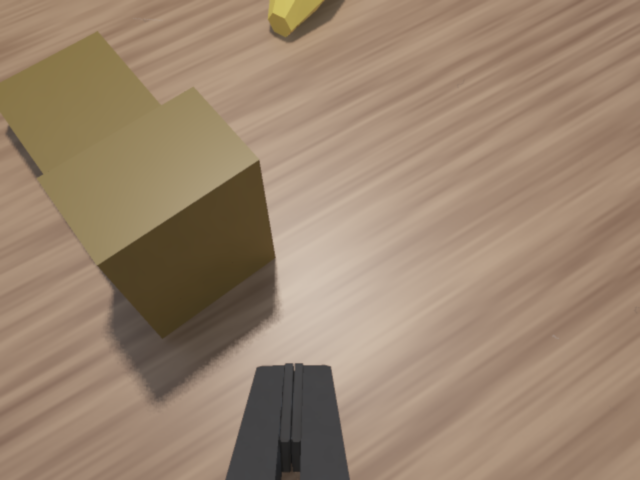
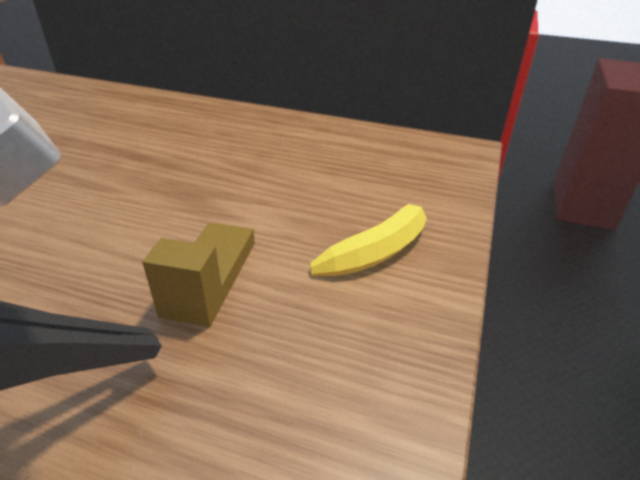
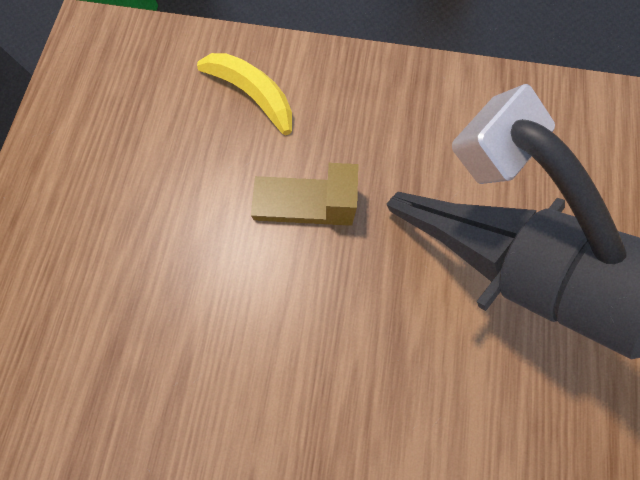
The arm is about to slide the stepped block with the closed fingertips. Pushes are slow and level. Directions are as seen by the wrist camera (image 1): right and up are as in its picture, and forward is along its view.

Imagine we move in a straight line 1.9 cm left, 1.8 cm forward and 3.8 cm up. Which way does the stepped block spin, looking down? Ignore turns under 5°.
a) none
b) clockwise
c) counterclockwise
c

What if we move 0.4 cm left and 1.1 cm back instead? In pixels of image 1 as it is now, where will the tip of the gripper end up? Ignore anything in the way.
[274, 389]
